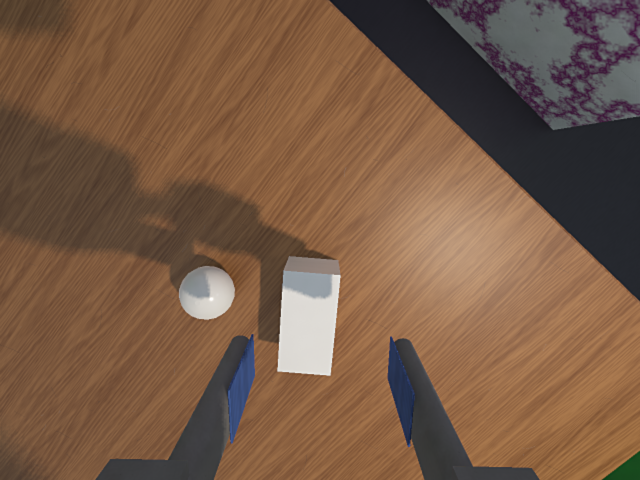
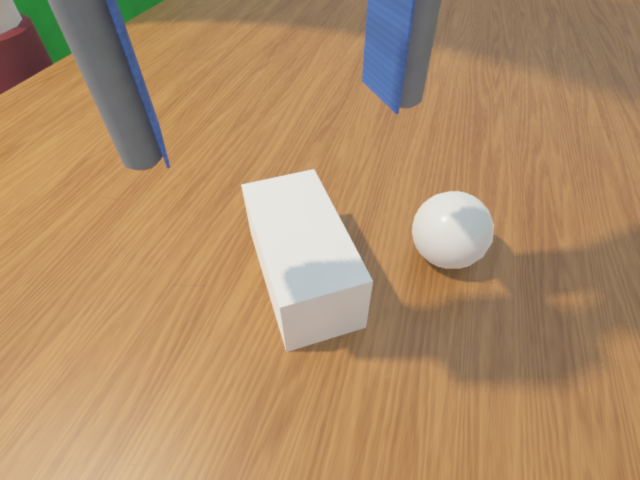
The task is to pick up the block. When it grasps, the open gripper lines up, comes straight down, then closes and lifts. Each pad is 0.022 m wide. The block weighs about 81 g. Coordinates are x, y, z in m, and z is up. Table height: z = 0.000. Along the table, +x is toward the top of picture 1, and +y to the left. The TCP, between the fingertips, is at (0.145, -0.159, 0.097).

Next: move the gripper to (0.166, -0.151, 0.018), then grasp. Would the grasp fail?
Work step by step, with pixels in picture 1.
Open fingertips: (266, 262) and (356, 263)
Their height above the table: 0.018 m
Way in: clear.
The fingers overlap it by 0.016 m from their tips.
Width at the pads: 0.036 m
Once gripped, the pads press on it head-on.
Weight: about 81 g
Center of mass: (309, 313), 0.034 m horizontally from the middle of where it's gripped
The pads can hold that.
Answer: No

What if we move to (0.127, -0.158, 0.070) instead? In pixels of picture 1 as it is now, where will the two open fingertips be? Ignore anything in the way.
(264, 357) and (376, 359)

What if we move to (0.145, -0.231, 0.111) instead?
(419, 375) and (569, 378)

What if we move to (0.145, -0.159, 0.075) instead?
(263, 331) and (380, 333)

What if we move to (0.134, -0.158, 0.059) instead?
(267, 335) and (373, 337)
